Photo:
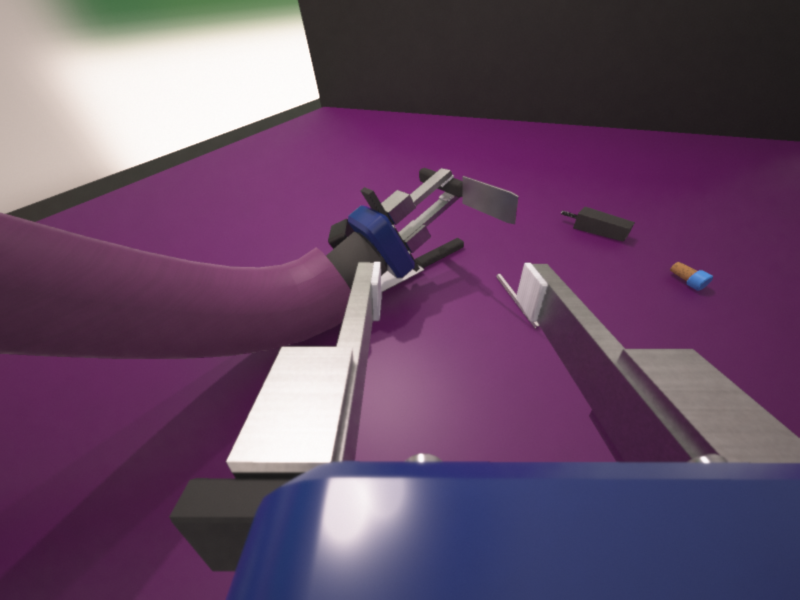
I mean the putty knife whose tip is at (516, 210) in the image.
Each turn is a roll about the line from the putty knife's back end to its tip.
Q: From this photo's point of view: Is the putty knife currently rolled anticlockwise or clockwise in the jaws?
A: clockwise
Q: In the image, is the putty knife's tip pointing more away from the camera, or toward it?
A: toward
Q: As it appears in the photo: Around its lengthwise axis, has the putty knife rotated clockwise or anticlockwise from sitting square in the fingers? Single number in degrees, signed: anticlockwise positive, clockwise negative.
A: -20
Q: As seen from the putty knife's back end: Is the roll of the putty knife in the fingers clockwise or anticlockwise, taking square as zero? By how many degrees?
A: anticlockwise, 20°
